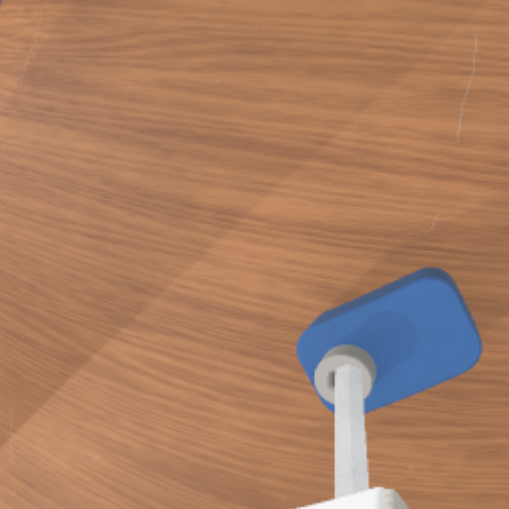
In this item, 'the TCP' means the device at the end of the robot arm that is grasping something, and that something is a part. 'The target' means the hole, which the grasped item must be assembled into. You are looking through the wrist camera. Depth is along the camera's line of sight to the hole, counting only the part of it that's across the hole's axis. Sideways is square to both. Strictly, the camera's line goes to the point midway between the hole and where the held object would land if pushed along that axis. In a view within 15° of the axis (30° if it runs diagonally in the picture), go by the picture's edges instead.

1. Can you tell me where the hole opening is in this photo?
[342, 381]
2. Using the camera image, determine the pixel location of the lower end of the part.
[347, 374]
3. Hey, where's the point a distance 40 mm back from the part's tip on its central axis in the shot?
[351, 482]
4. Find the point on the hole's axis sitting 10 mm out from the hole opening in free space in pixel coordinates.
[337, 393]
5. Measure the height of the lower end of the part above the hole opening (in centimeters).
1.79 cm
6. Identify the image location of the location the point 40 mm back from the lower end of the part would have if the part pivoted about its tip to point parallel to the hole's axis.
[316, 439]
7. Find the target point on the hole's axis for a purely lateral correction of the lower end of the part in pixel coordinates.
[332, 403]
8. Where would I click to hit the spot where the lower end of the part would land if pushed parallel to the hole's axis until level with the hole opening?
[357, 354]
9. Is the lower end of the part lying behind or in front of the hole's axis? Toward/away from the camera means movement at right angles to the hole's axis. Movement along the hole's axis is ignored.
In front
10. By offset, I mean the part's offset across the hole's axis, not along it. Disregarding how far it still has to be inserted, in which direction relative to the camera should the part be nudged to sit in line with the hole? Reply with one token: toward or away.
away
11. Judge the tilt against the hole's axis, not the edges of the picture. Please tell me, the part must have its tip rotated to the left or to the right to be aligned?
To the right.
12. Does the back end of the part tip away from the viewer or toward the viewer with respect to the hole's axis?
Away
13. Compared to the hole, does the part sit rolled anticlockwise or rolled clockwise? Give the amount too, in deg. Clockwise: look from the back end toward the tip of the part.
0.0°
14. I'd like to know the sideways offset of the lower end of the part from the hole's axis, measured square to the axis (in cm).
1.13 cm
